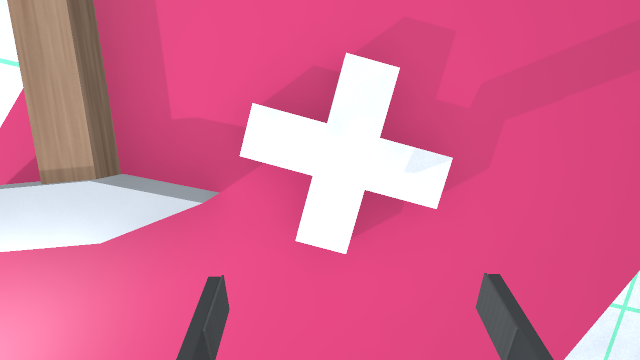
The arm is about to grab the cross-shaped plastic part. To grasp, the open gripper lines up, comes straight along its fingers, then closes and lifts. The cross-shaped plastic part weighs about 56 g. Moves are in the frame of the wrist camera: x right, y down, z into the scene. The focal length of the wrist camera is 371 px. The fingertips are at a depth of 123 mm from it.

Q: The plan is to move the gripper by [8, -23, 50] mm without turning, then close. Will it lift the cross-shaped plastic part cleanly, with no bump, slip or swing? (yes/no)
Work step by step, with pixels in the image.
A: Open fingertips: [270, 211] and [450, 210]
Their height above the table: 10 mm
Way in: clear.
The fingers overlap it by 11 mm from their tips.
Width at the pads: 64 mm
Once gripped, the pads press on it about 15° from head-on.
Weight: about 56 g
Center of mass: [344, 155]
The pads can hold that.
Answer: yes

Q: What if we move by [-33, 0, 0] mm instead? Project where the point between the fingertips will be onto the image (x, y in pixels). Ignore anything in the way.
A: [253, 291]

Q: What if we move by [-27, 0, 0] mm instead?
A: [270, 291]
